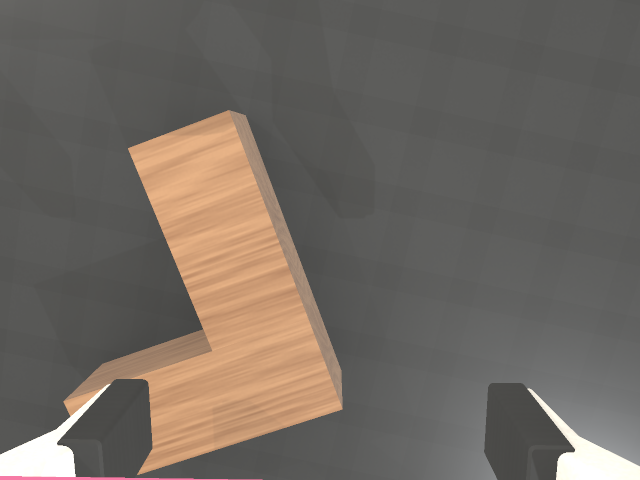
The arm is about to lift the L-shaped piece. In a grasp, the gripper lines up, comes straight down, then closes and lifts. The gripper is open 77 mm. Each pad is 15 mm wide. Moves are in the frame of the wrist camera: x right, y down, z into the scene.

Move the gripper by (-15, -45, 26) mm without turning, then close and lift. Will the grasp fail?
No.

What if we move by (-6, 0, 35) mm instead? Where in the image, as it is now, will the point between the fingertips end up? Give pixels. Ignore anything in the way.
(299, 377)

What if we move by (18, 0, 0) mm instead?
(396, 416)

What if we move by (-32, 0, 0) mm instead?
(179, 416)

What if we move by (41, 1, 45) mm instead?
(447, 370)
